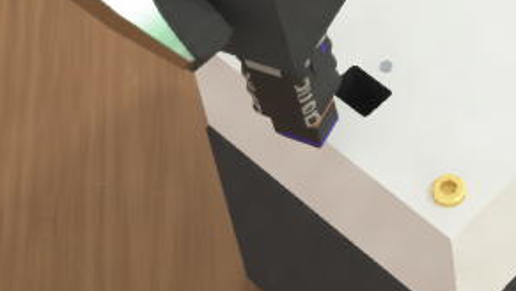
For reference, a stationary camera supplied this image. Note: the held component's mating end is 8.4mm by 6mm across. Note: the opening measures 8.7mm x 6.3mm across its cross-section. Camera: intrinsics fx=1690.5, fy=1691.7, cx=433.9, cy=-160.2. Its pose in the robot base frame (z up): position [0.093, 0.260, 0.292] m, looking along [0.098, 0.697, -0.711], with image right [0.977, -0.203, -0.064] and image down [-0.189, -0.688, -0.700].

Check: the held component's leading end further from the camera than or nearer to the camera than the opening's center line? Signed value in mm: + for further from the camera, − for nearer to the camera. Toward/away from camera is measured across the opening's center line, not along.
-8

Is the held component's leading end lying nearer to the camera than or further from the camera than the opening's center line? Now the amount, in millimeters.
nearer, 8 mm

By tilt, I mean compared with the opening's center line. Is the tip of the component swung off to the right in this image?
Yes.

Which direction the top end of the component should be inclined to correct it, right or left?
It should be inclined to the right.

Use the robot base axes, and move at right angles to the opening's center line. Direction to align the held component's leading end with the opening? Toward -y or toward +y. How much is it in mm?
+y, 8 mm

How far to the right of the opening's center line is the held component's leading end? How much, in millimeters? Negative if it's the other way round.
-9

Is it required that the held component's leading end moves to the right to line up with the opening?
yes

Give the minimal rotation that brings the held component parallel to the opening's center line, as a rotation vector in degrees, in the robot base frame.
[2, 3, 0]

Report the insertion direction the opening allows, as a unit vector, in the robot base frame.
[0.00, 0.00, -1.00]

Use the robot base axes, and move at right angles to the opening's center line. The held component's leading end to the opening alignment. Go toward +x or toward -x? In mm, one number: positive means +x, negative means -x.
+9

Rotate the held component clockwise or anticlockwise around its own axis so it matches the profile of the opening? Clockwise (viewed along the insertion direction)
clockwise

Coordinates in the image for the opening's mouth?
(359, 90)

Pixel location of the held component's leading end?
(308, 128)

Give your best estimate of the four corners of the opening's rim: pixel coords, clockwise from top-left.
(325, 88), (354, 63), (393, 92), (365, 118)

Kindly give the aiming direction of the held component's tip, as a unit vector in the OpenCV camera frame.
[0.13, 0.71, 0.70]

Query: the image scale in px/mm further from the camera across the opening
5.2

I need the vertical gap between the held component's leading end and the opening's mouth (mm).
3 mm

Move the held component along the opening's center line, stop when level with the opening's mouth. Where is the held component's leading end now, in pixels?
(310, 141)

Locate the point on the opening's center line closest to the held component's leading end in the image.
(357, 77)

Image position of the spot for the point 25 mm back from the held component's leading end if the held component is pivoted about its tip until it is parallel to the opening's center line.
(287, 25)
